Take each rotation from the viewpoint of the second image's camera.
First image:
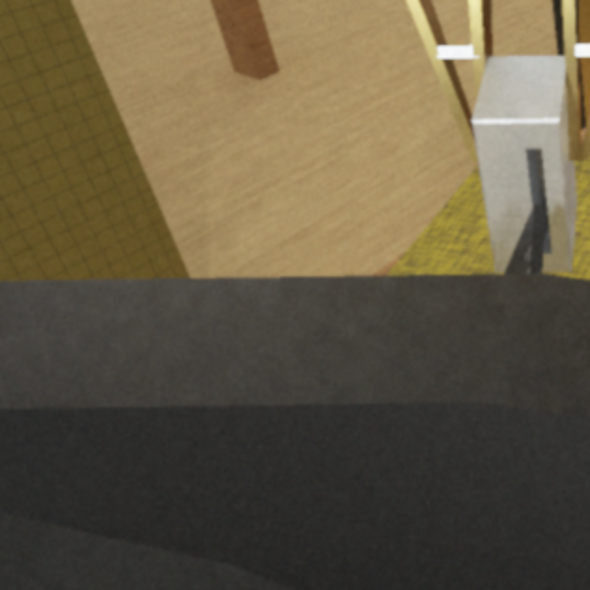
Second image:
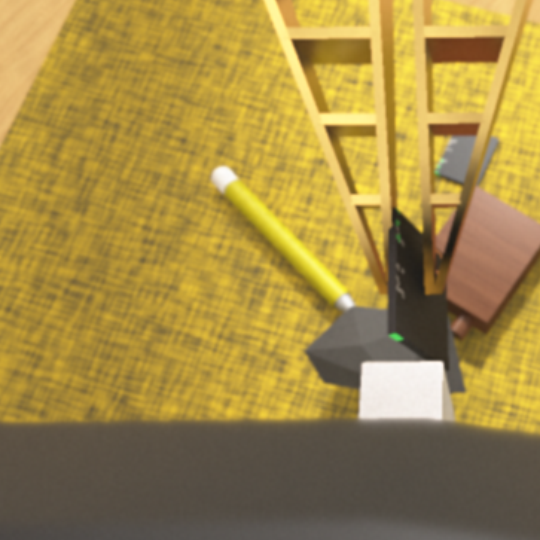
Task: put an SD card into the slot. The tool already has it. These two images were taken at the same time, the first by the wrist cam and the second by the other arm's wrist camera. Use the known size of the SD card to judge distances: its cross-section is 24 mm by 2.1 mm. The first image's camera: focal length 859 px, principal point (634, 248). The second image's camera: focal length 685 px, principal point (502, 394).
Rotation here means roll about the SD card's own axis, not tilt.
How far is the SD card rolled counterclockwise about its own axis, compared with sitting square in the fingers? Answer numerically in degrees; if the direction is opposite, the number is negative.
+23.6
